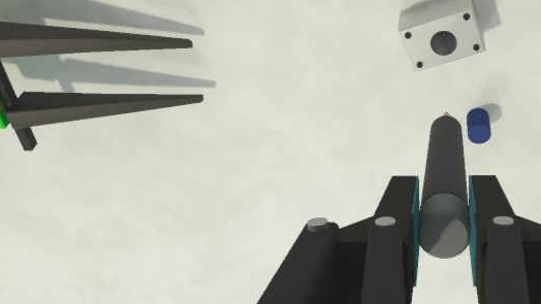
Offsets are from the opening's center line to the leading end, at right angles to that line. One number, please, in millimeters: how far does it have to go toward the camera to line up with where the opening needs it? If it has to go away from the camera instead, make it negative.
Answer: -1.5 mm
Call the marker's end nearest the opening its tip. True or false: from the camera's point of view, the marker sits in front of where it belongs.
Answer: True
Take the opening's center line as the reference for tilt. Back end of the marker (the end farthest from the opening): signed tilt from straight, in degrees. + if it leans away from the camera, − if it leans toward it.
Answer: -20°
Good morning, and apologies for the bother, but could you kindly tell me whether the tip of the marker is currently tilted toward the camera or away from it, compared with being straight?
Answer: Away
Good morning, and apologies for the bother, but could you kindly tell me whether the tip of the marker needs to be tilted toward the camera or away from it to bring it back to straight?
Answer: Toward
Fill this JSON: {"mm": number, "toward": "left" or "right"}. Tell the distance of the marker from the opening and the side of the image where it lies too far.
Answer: {"mm": 1.4, "toward": "right"}
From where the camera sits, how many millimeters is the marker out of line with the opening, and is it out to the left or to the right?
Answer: 1.4 mm, to the right
